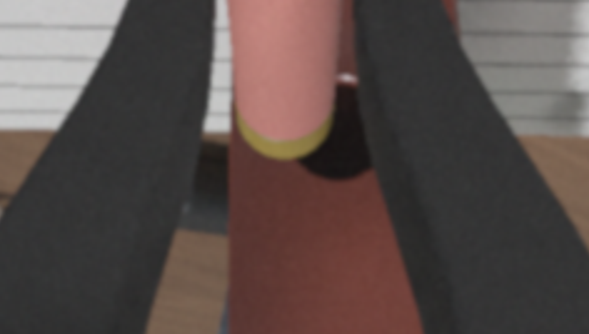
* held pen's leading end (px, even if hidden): [284, 113]
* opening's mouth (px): [338, 128]
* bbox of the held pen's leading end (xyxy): [246, 76, 322, 150]
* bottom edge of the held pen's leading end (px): [284, 150]
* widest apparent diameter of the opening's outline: 103 px
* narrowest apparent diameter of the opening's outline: 101 px
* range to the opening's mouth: 23.5 cm
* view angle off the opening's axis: 14 deg
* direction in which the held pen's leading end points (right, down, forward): [0.00, 0.38, 0.92]
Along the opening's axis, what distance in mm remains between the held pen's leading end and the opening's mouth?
Can't tell exactly from nearly end-on: probably 13 to 38 mm. A side view would settle it.
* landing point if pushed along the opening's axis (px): [312, 174]
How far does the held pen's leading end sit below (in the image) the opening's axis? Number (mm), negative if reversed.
5.6
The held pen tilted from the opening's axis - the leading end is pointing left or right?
left
